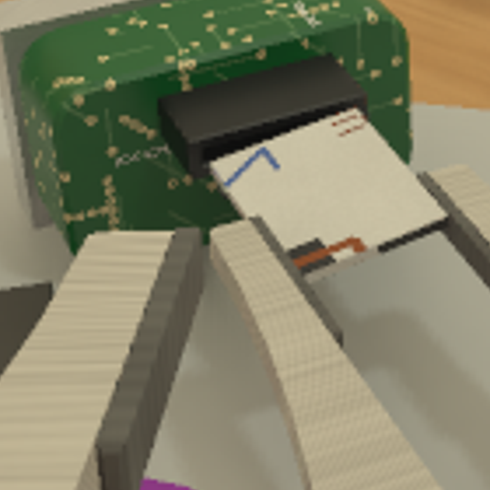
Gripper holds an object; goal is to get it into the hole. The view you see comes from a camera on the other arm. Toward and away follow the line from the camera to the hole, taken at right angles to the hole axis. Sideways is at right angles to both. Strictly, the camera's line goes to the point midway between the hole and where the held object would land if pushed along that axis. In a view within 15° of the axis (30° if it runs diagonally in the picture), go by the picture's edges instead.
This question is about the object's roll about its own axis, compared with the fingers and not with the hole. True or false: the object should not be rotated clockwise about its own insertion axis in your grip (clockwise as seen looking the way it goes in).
False
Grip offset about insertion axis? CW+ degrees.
-9°
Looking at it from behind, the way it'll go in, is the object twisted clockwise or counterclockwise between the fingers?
counterclockwise
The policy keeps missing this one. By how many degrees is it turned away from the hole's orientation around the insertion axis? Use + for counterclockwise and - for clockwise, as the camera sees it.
7°
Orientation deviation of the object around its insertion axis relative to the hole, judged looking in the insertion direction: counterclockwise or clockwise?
counterclockwise
